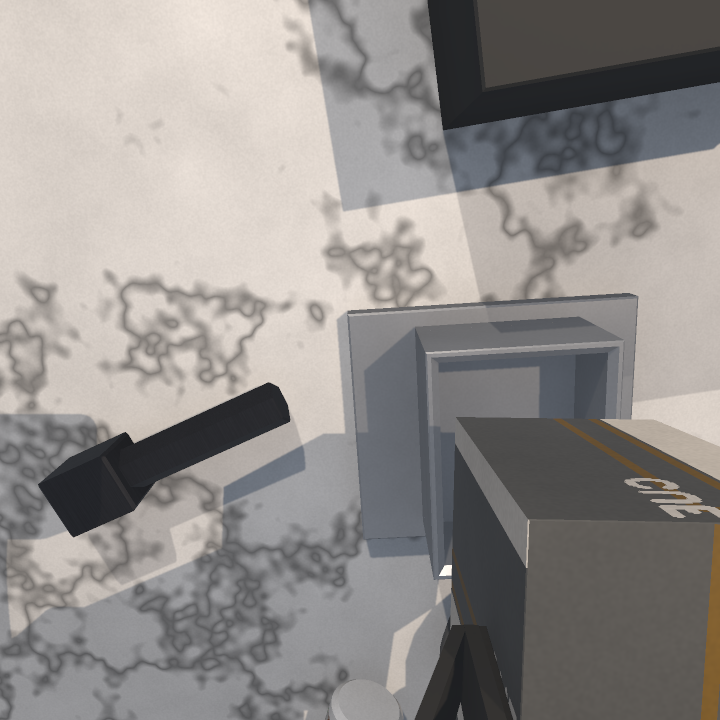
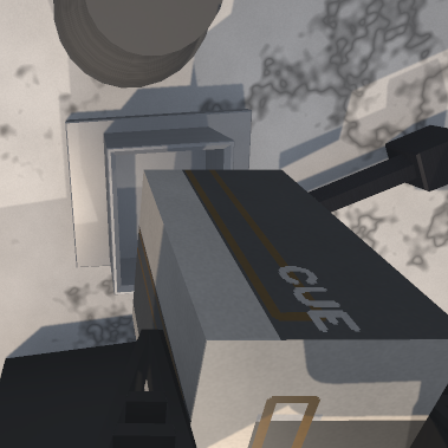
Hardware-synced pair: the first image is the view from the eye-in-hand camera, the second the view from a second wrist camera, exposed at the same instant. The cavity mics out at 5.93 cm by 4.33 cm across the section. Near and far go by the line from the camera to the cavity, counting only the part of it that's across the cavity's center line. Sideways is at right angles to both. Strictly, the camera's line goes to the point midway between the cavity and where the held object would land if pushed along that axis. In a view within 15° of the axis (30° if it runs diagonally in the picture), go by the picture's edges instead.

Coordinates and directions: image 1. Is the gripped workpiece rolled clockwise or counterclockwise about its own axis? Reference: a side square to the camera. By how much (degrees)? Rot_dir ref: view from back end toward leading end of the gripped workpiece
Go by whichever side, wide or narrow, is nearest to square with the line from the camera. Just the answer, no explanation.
36 deg clockwise
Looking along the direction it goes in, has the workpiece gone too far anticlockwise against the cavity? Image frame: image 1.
No
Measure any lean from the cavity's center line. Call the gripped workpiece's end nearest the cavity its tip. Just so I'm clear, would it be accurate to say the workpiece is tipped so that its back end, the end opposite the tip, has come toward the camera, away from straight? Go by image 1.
Yes
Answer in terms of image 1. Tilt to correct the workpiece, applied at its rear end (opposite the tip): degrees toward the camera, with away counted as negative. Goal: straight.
-9°
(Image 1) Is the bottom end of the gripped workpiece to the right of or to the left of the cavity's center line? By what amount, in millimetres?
4.5 mm left
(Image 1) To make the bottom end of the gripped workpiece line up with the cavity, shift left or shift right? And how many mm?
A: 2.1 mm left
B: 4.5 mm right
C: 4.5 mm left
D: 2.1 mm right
B
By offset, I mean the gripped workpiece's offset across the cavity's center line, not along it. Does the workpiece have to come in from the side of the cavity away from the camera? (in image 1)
Yes
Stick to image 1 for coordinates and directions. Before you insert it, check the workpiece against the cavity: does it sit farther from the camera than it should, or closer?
Farther
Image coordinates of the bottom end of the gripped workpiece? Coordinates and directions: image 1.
[548, 549]
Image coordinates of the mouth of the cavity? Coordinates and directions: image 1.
[524, 467]
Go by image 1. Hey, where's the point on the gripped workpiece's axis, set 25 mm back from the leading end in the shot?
[589, 607]
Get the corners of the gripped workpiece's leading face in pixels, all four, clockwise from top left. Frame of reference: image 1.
[455, 416], [654, 419], [638, 677], [448, 672]
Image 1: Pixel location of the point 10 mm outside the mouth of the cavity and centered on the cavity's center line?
[534, 484]
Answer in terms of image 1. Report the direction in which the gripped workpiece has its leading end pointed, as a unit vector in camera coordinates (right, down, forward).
[0.03, -0.10, 0.99]
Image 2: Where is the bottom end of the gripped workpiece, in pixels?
[200, 248]
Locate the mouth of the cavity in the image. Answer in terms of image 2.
[171, 222]
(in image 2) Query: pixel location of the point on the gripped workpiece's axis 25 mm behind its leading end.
[226, 305]
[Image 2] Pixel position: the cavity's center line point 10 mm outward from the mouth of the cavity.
[176, 233]
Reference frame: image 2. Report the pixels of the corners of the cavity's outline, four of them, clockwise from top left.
[115, 156], [225, 149], [221, 282], [121, 288]
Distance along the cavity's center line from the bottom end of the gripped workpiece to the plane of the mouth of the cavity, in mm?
31.7 mm
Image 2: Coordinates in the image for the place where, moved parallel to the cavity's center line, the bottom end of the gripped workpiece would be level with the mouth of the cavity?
[177, 212]
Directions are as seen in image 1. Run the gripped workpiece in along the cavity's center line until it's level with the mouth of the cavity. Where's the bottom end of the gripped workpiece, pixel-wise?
[513, 483]
